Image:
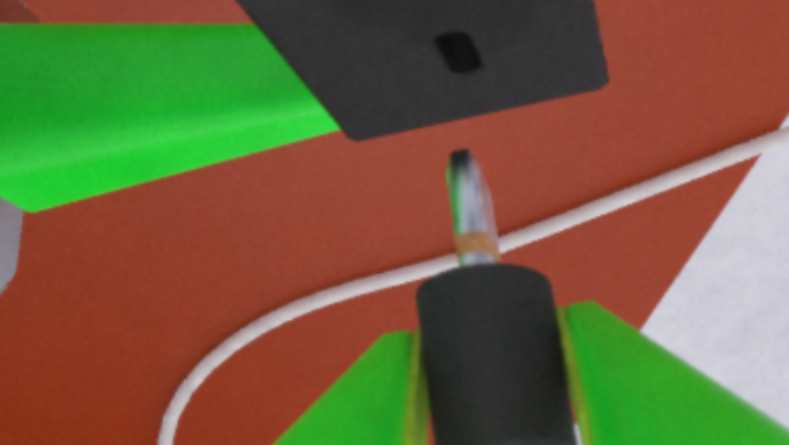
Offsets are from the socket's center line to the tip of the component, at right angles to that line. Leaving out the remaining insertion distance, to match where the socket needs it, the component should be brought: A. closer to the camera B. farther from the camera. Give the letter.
A

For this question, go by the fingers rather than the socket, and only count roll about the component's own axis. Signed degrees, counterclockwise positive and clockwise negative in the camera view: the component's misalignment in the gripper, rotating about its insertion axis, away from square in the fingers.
7°

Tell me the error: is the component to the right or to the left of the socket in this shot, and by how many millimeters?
To the left, 1.2 millimeters

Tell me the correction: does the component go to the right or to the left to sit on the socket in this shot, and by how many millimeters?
To the right, 1.2 millimeters
